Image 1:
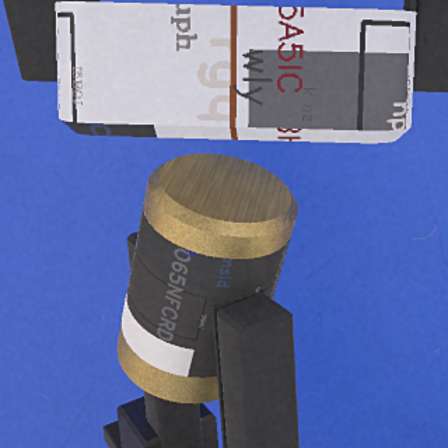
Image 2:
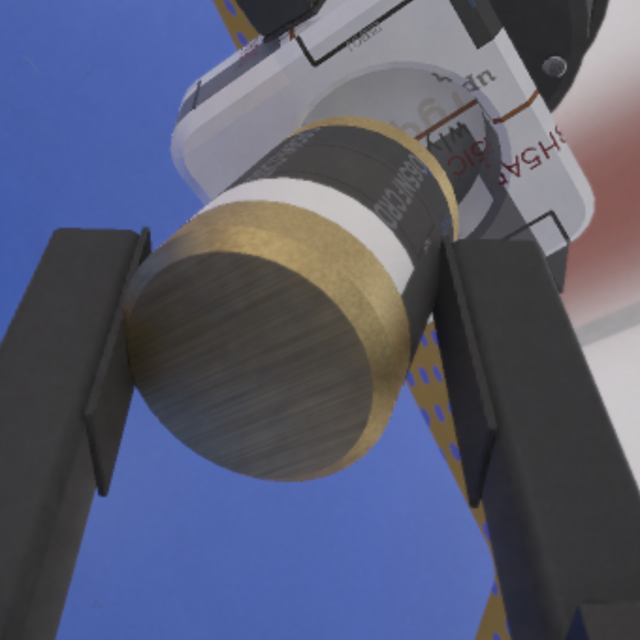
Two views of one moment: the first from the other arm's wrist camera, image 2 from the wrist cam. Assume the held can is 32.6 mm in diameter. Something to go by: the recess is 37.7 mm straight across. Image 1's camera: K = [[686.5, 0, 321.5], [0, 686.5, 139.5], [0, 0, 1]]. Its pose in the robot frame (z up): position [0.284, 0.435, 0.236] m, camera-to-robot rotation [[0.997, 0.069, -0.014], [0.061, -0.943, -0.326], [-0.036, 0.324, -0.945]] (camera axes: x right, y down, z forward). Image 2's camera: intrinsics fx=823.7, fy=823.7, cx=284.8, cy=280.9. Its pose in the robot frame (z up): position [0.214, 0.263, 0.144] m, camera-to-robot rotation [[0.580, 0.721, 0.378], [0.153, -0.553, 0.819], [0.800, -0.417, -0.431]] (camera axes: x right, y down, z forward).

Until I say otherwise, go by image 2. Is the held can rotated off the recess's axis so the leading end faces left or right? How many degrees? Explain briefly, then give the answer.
Leading end at [356, 214]
30 mm back along its center line: [297, 298]
If it were straight, that would be at [379, 314]
The difference has a component of 74.2 px left
At about 7.86 px/mm, that's 74.2 / 7.86 = 9.4 mm
Its rear end leans asin(9.4 / 30) = 18° that way, so its leading end points right
Answer: right, 18°
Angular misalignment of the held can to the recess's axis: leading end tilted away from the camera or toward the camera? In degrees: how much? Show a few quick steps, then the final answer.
Leading end at [356, 214]
30 mm back along its center line: [297, 298]
If it were straight, that would be at [379, 314]
The difference has a component of 31.2 px toward the camera
At about 6.74 px/mm, that's 31.2 / 6.74 = 4.6 mm
Its rear end leans asin(4.6 / 30) = 9° that way, so its leading end points away from the camera
Answer: away, 9°
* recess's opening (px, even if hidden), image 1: [244, 121]
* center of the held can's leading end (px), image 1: [226, 185]
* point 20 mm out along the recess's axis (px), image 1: [243, 218]
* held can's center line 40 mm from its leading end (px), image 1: [191, 330]
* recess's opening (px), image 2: [395, 177]
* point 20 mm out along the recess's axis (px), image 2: [413, 228]
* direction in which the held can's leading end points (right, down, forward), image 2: [0.33, -0.42, 0.85]
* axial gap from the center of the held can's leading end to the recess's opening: 14.6 mm
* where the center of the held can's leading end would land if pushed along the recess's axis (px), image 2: [348, 178]
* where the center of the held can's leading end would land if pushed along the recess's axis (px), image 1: [227, 117]
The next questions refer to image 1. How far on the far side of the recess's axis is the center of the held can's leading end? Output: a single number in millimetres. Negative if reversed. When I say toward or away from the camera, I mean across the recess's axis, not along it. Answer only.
+7.3
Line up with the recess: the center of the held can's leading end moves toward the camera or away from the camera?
toward
